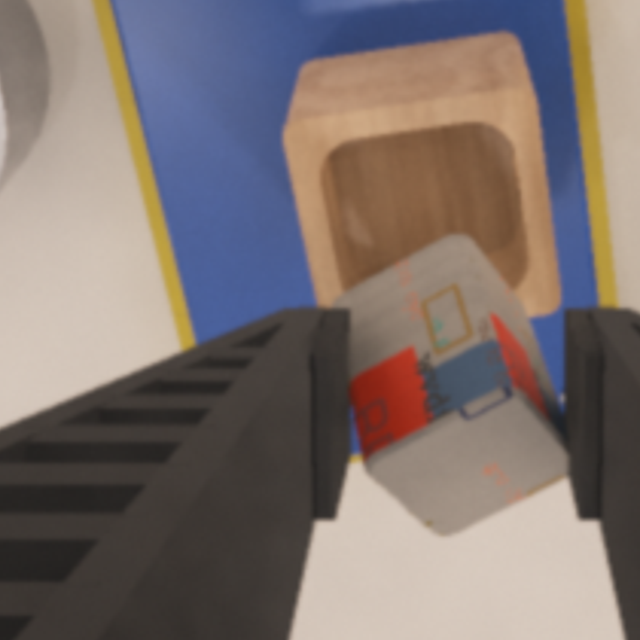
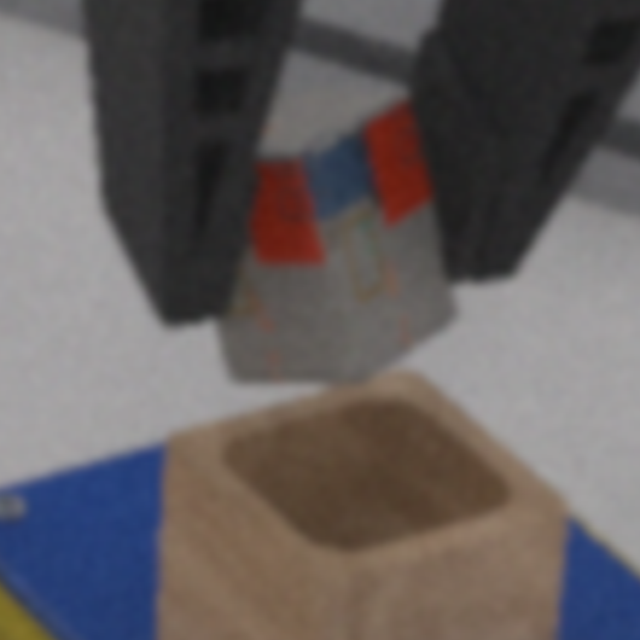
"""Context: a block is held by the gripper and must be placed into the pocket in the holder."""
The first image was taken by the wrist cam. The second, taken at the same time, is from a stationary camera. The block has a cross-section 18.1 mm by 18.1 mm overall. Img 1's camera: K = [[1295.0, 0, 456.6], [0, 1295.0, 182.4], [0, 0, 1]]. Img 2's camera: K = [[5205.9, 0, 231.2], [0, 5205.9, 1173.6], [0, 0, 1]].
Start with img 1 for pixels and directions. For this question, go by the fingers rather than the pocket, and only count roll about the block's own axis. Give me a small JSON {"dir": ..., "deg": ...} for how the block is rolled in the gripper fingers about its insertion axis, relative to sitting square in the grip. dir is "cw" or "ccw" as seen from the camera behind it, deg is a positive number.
{"dir": "ccw", "deg": 28}
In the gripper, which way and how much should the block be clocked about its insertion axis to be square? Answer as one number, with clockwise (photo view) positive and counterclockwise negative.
28°
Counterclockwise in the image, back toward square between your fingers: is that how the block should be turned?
No
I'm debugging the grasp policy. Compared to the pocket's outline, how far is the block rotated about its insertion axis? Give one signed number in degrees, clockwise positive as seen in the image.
-22°
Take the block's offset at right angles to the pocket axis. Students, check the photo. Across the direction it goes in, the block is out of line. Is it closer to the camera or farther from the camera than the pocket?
Farther
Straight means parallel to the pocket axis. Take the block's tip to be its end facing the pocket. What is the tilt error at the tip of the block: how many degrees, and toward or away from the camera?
19° toward the camera
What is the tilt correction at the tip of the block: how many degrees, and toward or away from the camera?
19° away from the camera
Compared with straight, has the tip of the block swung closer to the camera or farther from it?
closer
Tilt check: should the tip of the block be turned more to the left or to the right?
right
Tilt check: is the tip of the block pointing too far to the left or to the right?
left
